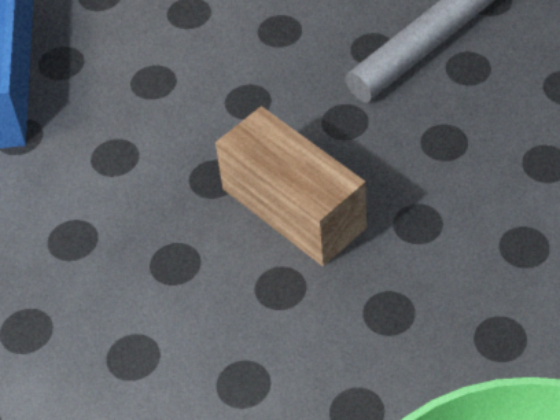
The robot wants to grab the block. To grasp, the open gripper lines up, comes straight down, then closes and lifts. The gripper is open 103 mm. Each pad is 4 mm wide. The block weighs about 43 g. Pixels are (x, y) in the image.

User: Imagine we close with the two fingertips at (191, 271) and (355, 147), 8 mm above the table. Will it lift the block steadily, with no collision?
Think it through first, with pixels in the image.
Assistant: Way in: clear.
The fingers overlap it by 27 mm from their tips.
Width at the pads: 29 mm
Once gripped, the pads press on it head-on.
Weight: about 43 g
Center of mass: (291, 185), 1 mm horizontally from the middle of where it's gripped
The pads can hold that.
Answer: Yes.
